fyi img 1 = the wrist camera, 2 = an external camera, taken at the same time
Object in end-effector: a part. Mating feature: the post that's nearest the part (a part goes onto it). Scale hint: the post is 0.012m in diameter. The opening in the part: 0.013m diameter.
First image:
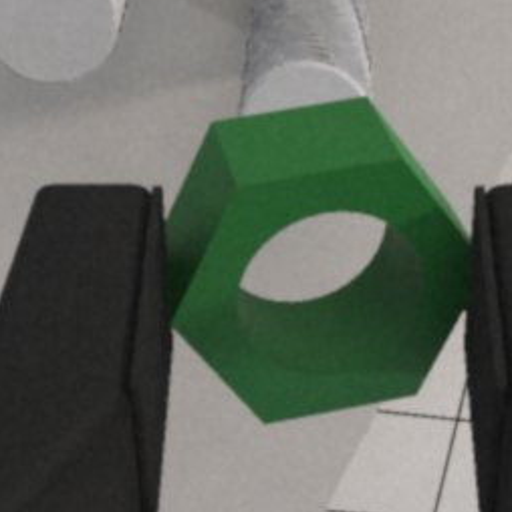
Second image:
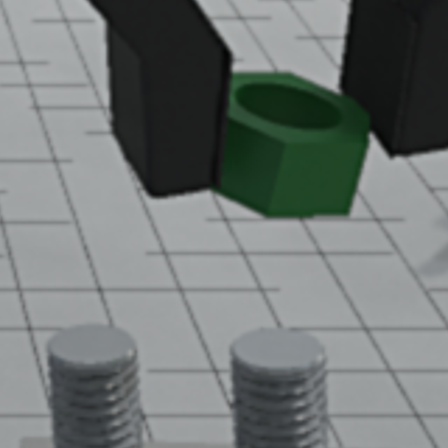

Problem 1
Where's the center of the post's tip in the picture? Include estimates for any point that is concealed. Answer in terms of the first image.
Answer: (306, 128)
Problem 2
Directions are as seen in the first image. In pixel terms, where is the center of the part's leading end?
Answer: (299, 225)
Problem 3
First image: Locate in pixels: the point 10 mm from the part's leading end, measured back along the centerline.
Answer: (330, 294)
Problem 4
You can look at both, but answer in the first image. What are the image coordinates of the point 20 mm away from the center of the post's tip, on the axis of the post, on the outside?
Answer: (303, 214)
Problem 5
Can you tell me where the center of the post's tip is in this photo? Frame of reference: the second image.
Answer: (277, 347)
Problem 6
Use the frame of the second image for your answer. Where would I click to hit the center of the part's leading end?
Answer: (268, 180)
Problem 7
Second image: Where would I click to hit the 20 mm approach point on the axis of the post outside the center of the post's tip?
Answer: (272, 202)
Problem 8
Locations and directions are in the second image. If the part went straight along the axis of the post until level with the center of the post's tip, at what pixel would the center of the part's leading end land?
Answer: (274, 346)
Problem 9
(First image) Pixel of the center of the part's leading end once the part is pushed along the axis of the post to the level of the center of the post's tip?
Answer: (303, 124)
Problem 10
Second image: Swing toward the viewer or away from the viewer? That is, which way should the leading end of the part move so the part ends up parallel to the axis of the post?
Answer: Toward
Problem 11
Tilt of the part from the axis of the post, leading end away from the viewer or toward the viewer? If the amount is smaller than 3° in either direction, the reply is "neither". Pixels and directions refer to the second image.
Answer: neither
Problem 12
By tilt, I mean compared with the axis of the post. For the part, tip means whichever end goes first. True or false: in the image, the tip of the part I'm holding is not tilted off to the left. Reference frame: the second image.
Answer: False
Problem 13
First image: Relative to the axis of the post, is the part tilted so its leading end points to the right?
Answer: No
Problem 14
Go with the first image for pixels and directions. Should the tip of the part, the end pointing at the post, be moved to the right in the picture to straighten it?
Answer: Yes
